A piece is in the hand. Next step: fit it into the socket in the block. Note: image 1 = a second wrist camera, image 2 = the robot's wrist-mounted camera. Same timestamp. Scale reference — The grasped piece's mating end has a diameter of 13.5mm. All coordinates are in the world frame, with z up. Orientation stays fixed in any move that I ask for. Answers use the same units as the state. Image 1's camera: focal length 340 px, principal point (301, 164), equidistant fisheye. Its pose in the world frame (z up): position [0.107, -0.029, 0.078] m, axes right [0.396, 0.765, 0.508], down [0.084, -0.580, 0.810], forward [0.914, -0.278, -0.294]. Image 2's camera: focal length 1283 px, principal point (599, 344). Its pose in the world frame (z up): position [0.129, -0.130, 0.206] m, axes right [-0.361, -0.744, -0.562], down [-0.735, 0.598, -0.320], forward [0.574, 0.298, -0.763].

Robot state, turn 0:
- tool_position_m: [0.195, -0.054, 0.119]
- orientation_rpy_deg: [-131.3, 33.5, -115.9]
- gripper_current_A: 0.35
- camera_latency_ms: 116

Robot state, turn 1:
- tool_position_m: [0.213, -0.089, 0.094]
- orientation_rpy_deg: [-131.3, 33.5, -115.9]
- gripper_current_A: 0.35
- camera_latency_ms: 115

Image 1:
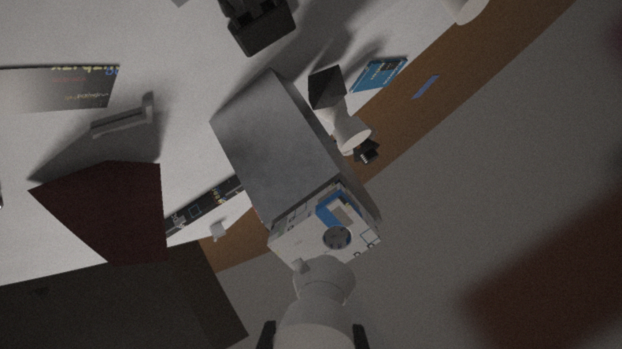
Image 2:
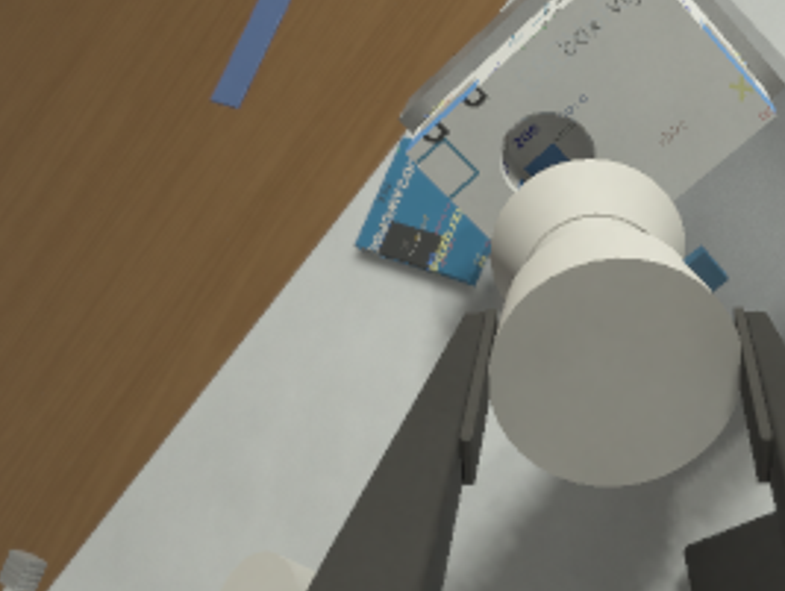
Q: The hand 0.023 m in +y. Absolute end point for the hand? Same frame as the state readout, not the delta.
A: [0.213, -0.066, 0.094]
